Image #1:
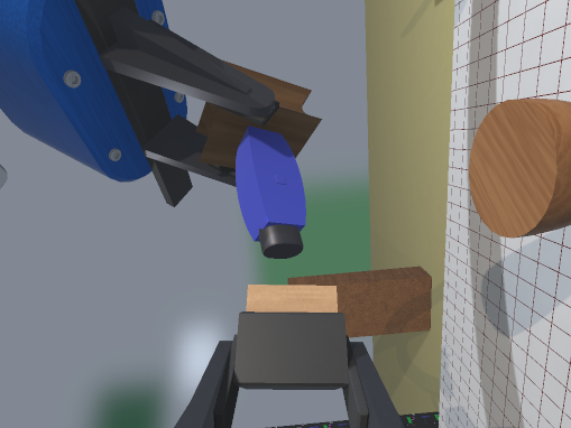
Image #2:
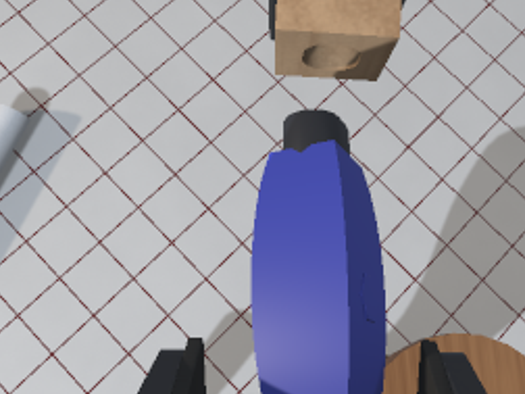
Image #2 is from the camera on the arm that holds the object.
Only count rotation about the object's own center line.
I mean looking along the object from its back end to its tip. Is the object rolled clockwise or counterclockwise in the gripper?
Counterclockwise
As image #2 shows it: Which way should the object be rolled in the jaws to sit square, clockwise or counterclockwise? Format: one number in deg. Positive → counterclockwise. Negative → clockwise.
-24
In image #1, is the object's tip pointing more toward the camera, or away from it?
Toward
